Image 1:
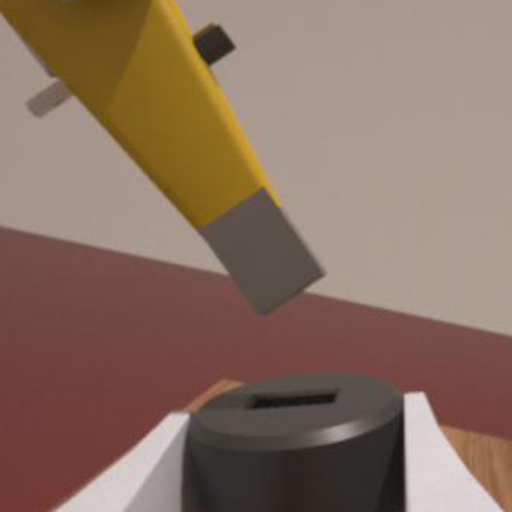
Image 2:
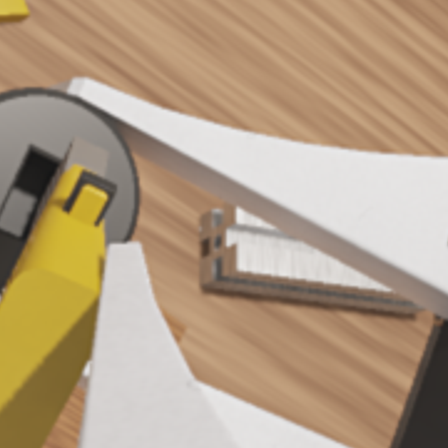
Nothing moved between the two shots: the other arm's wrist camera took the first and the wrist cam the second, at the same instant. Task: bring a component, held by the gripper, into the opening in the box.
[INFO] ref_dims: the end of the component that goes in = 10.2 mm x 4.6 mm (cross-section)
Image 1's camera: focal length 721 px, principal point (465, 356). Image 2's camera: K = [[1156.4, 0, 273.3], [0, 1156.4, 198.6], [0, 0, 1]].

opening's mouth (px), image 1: (293, 398)
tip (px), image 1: (294, 294)
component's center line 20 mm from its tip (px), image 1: (205, 167)
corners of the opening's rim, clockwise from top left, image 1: (255, 395), (336, 389), (332, 402), (247, 408)
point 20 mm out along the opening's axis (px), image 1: (275, 255)
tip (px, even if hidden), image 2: (74, 177)
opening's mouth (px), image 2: (34, 196)
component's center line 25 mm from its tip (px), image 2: (53, 255)
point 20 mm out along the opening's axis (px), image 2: (78, 187)
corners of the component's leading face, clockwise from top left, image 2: (75, 136), (107, 152), (73, 217), (41, 202)
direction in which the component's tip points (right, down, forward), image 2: [-0.07, -0.34, 0.94]
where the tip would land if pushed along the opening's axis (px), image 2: (42, 185)
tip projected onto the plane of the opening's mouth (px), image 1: (306, 398)

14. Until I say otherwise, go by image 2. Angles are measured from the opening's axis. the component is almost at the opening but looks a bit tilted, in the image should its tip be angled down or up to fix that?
its tip should be angled down.

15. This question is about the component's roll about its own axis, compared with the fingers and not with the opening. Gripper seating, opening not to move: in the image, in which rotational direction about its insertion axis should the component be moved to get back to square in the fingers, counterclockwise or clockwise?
Counterclockwise

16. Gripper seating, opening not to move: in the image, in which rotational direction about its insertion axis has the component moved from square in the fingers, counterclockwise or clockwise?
Clockwise

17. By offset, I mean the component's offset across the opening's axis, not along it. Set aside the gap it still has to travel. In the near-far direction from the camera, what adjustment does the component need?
Move it nearer the camera.

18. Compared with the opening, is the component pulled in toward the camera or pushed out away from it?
Pushed out

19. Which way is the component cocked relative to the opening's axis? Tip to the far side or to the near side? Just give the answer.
far side

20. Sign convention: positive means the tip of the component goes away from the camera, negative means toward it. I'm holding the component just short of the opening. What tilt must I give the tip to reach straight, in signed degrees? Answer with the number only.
-27

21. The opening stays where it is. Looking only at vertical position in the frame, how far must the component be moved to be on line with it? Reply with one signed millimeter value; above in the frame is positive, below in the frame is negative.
-1 mm
